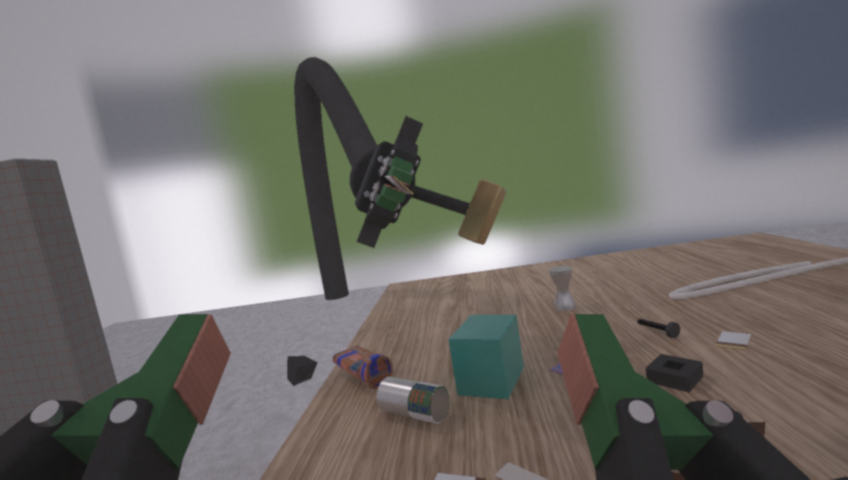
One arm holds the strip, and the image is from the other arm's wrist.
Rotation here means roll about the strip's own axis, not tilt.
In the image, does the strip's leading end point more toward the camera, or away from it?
toward
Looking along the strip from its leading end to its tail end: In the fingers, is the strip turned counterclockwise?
no
